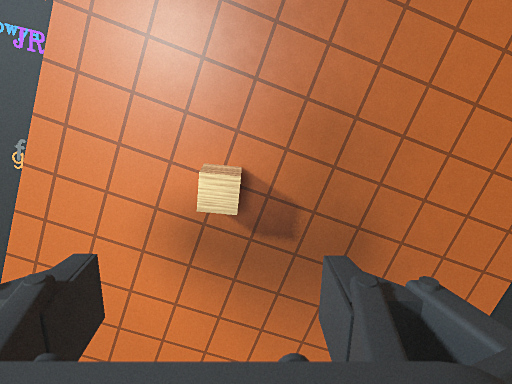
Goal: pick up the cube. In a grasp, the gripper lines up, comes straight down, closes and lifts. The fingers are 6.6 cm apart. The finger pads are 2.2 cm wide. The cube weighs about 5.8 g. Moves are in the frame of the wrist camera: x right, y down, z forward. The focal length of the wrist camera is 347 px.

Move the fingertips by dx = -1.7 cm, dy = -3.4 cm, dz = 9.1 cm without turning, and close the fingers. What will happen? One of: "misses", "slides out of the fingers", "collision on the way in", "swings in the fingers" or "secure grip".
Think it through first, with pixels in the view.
Open fingertips: (144, 181) and (261, 183)
Their height above the table: 0.3 cm
Way in: clear.
The fingers overlap it by 1.8 cm from their tips.
Width at the pads: 2.1 cm
Once gripped, the pads press on it head-on.
Weight: about 5.8 g
Center of mass: (220, 188), 0.3 cm horizontally from the middle of where it's gripped
The pads can hold that.
Answer: secure grip

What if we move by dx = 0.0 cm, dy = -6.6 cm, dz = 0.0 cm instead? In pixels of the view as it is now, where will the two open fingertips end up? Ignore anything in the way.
(101, 66) and (320, 71)

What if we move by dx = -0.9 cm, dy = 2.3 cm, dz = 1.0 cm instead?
(88, 348) and (287, 348)
